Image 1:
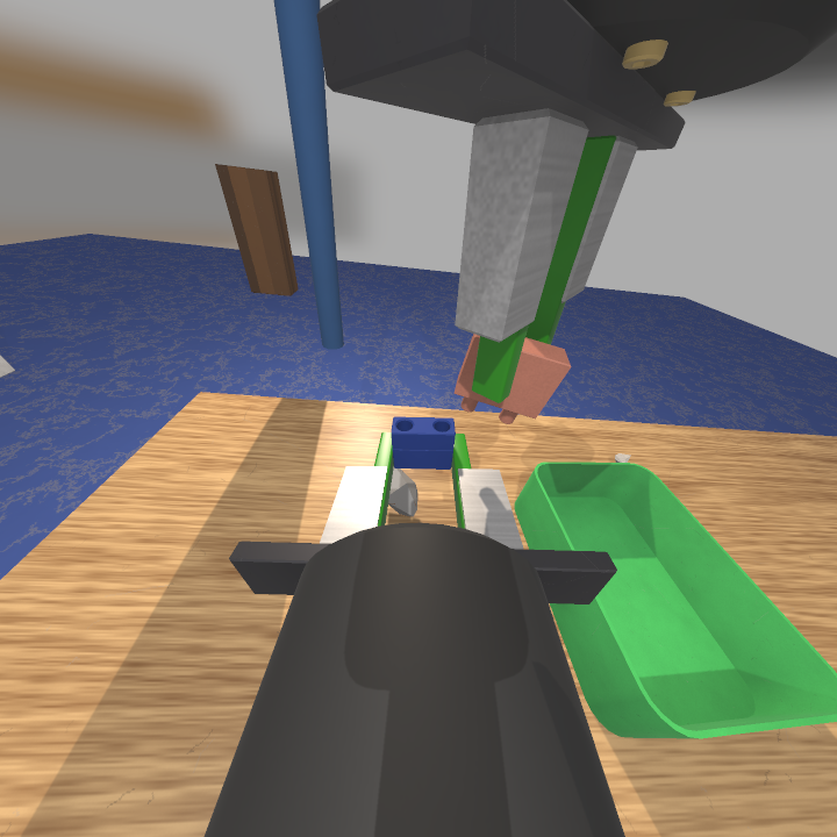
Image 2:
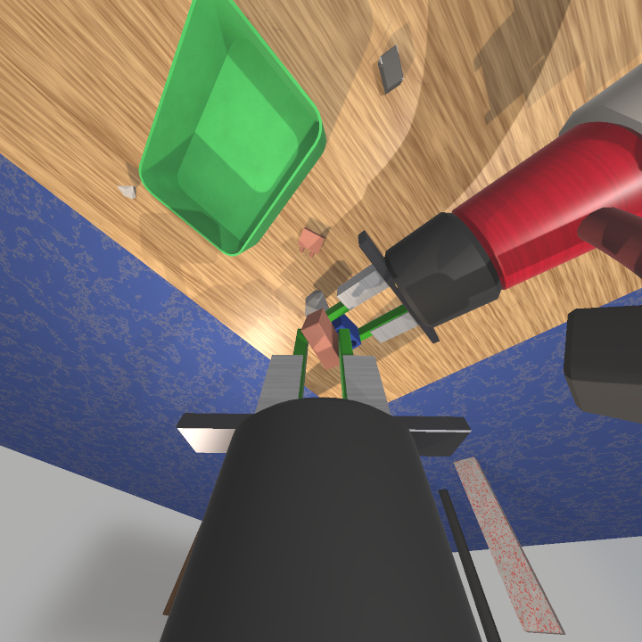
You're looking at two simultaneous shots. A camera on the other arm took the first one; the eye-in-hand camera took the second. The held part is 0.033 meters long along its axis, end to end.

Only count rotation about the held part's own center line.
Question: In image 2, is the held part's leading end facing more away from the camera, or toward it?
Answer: Away

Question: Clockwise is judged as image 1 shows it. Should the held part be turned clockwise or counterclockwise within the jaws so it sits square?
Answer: Clockwise
